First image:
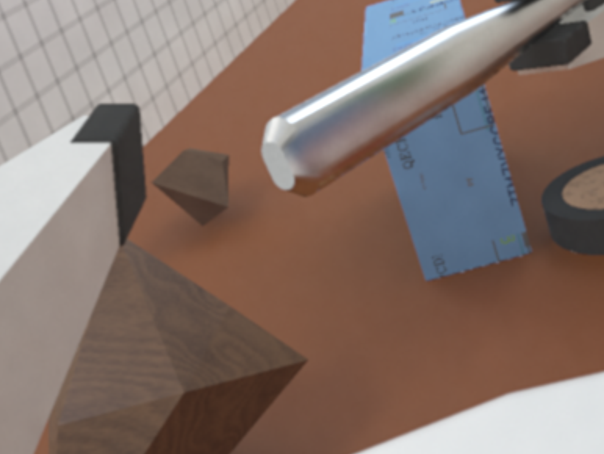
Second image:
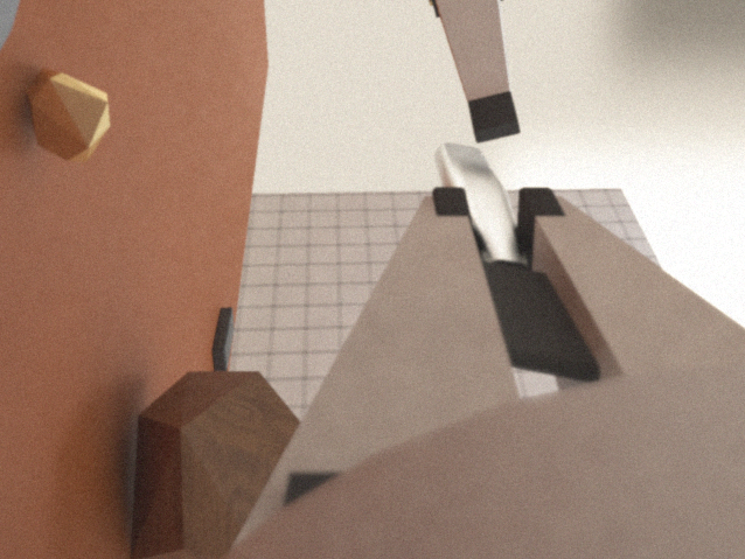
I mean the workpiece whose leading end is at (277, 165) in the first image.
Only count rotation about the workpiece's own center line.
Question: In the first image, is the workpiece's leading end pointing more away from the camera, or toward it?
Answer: toward
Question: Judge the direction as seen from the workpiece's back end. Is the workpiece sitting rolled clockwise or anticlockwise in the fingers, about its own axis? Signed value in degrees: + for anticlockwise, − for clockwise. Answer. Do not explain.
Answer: -12
